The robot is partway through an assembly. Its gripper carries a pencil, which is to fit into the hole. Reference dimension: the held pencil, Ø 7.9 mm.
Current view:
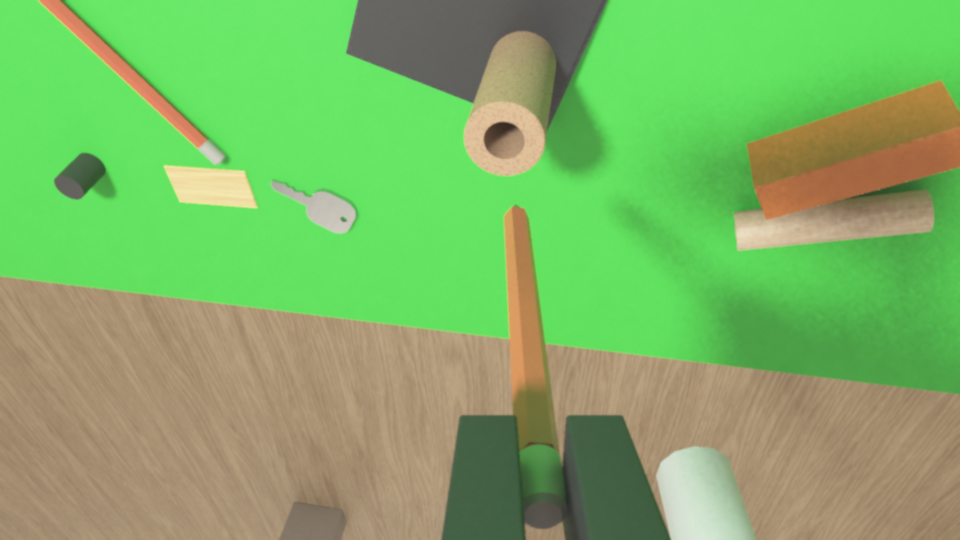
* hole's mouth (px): (504, 140)
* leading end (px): (515, 205)
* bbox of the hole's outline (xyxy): [483, 121, 524, 159]
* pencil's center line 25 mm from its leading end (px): (518, 238)
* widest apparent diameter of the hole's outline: 41 px
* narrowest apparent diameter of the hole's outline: 37 px
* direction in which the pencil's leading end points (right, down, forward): [0.01, -0.46, 0.89]
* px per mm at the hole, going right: 2.9
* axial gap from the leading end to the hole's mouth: 26.2 mm
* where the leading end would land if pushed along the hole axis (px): (522, 165)
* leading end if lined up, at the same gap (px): (494, 179)
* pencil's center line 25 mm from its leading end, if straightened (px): (506, 251)
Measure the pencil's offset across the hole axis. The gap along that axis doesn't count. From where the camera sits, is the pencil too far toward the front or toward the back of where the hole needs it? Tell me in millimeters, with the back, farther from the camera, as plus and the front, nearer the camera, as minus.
+7.8 mm
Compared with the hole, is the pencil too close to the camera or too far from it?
Too far
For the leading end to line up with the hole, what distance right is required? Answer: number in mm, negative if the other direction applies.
-8.1
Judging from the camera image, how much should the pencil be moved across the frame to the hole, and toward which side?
8.1 mm toward the left
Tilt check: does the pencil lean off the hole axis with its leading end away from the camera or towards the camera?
away
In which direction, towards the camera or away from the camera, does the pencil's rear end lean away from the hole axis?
towards
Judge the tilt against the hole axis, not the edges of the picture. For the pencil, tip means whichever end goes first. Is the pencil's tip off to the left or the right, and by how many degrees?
The left, 6°
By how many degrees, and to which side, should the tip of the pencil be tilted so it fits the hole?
6° to the right
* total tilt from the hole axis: 13°
